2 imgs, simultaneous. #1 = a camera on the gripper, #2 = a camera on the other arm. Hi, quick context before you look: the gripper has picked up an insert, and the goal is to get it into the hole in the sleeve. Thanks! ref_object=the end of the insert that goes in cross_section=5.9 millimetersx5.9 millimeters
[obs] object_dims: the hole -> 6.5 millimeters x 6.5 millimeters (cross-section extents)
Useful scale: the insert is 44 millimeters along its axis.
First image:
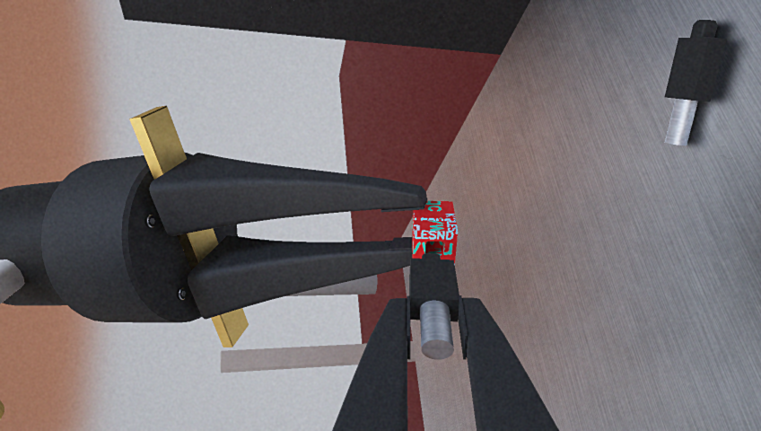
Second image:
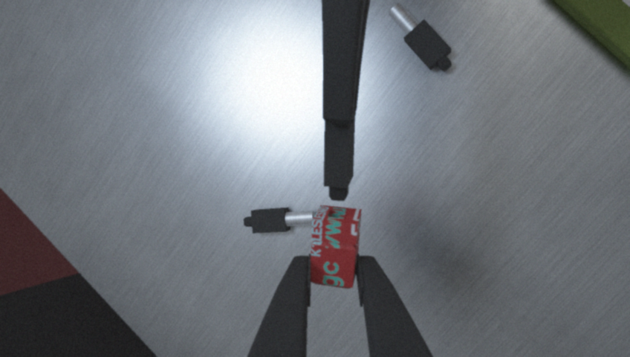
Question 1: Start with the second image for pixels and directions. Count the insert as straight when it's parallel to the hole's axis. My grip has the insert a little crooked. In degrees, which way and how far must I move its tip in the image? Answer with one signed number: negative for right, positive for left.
2°

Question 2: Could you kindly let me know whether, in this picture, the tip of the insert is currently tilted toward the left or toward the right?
The tip is tilted toward the right.

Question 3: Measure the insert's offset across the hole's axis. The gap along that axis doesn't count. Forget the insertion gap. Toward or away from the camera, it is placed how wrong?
Too much toward the camera
